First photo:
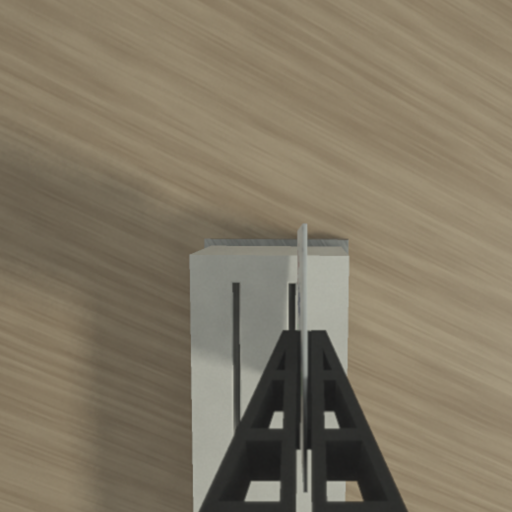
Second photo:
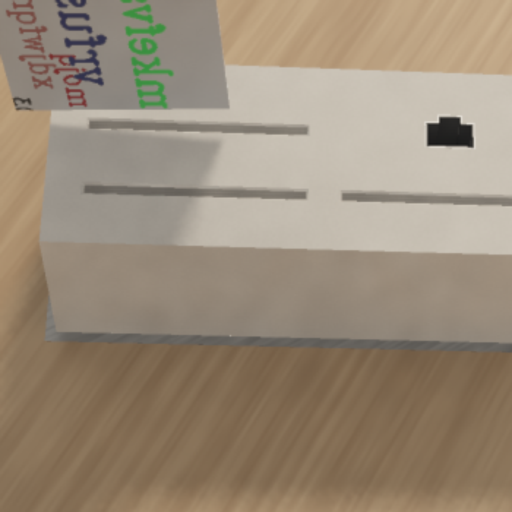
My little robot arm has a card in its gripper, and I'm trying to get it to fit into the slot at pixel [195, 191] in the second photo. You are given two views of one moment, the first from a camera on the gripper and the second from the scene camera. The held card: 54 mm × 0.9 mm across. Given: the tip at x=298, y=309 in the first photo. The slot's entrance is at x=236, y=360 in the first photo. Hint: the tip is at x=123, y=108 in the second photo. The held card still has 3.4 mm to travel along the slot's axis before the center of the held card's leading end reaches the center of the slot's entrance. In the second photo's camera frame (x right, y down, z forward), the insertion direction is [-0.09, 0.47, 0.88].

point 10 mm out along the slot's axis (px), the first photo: x=232, y=368
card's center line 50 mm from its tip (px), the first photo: x=301, y=332
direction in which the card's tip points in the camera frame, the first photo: [-0.03, -0.06, 1.00]
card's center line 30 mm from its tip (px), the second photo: x=108, y=33
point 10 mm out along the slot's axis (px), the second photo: x=194, y=169
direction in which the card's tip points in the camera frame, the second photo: [-0.03, 0.49, 0.87]
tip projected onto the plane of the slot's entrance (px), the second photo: x=124, y=116
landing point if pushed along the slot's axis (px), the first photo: x=298, y=308
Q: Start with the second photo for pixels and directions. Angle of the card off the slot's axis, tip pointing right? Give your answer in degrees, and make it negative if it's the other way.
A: 3
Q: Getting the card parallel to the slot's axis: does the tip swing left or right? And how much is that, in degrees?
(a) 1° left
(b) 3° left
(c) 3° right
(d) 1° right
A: b
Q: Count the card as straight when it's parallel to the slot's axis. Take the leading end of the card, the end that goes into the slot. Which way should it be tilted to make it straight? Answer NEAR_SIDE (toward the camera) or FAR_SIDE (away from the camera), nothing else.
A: FAR_SIDE
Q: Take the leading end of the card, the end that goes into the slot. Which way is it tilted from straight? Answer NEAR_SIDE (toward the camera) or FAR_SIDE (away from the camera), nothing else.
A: NEAR_SIDE
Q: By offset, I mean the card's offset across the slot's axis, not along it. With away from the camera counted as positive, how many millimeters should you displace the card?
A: -24.1 mm
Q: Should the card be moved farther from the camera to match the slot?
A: No
